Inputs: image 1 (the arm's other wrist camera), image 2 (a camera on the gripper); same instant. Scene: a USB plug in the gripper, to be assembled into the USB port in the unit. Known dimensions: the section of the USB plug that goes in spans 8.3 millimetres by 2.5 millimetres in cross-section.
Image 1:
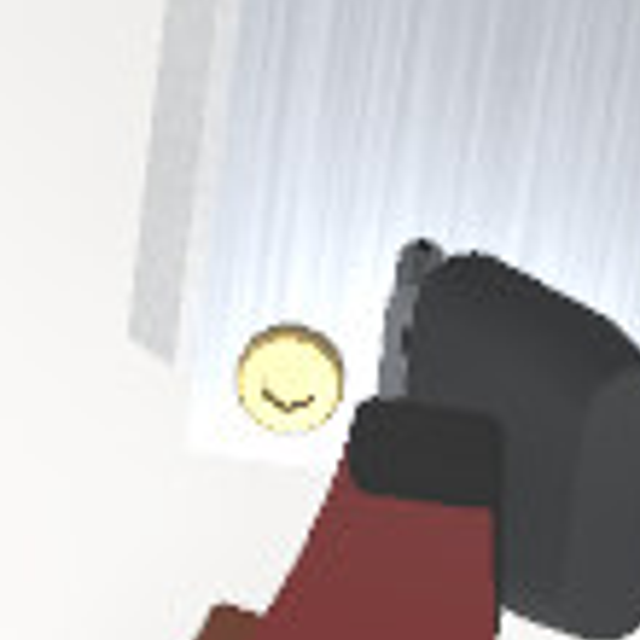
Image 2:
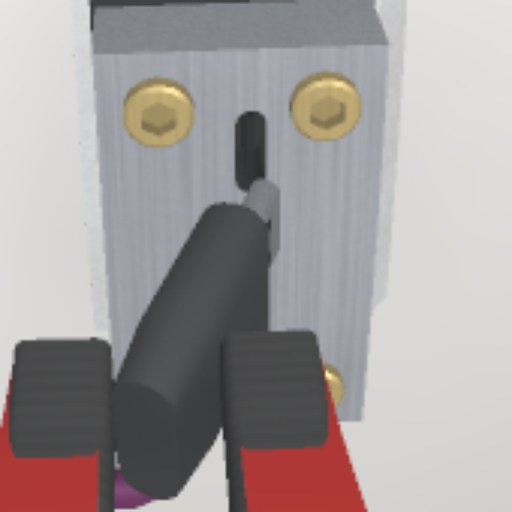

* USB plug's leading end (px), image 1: (399, 358)
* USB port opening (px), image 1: (415, 310)
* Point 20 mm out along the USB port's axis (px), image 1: (401, 442)
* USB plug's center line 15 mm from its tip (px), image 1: (518, 439)
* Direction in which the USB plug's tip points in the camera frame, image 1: [-0.43, -0.14, 0.89]
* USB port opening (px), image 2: (251, 152)
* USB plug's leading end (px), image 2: (266, 215)
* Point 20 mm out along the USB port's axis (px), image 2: (271, 289)
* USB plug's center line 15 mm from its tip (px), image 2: (202, 339)
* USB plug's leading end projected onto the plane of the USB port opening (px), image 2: (257, 156)
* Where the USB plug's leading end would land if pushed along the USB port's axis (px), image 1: (405, 302)
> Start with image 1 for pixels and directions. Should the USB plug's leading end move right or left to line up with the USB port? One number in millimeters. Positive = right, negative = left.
0.6
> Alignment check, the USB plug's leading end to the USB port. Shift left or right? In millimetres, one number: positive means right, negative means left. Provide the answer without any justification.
0.6
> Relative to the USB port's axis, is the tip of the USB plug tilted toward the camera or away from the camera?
Away
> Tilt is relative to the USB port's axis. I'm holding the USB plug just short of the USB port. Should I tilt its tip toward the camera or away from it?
Toward the camera.
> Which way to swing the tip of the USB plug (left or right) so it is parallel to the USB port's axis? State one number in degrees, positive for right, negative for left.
24
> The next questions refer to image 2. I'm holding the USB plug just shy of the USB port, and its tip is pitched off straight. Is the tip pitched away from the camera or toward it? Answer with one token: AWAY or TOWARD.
TOWARD
